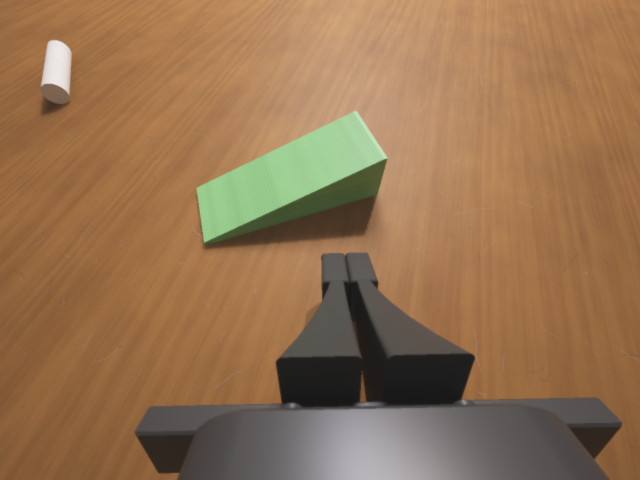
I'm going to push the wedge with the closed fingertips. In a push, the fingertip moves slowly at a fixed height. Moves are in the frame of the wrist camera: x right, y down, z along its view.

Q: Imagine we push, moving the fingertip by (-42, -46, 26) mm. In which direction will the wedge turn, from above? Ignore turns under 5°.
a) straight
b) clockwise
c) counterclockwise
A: b
